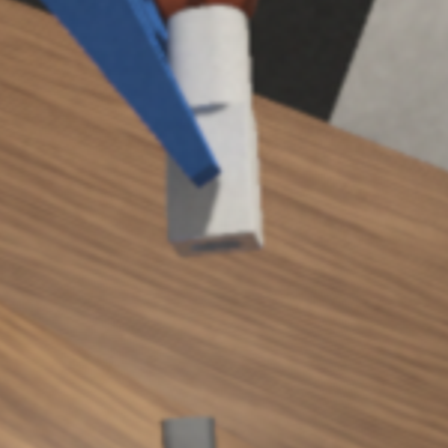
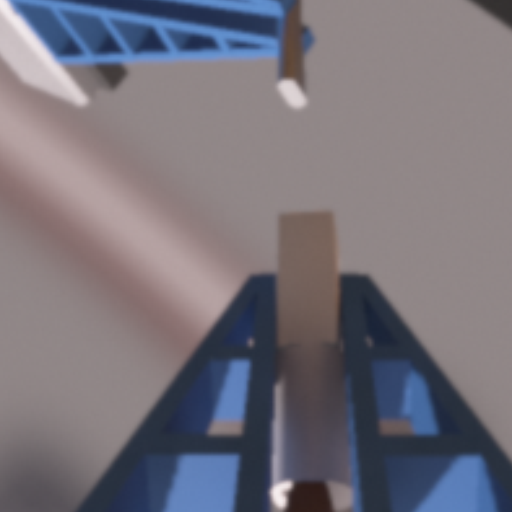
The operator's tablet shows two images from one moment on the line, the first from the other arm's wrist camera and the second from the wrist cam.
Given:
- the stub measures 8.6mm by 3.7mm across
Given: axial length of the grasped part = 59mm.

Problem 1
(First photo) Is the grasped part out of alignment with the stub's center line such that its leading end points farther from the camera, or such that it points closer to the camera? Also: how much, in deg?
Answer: 3° farther
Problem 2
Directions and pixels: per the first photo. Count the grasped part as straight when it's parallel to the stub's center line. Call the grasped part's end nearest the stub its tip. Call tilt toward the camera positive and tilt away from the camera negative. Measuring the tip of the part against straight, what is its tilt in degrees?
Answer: -3°
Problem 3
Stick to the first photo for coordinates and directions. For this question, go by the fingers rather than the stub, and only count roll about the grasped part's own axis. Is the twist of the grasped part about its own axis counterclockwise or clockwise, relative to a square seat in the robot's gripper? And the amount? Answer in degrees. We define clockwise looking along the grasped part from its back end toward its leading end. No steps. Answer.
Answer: 5° counterclockwise
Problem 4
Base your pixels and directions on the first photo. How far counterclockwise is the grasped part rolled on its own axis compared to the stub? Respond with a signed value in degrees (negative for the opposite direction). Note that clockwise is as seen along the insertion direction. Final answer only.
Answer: -19
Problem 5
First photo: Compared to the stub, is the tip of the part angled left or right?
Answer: Left.
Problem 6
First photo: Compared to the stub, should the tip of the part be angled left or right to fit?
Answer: Right.
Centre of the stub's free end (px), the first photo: (187, 419)
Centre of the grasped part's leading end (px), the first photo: (215, 245)
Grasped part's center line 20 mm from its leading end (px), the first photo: (211, 139)
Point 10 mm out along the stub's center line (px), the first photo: (182, 358)
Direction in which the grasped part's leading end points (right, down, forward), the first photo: [0.03, 0.95, -0.31]
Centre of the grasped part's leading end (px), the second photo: (309, 233)
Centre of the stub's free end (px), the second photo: (292, 93)
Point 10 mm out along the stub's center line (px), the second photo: (293, 130)
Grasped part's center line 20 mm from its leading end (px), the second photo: (311, 340)
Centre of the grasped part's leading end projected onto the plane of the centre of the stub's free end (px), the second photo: (304, 115)
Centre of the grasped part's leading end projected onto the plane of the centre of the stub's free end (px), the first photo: (231, 416)
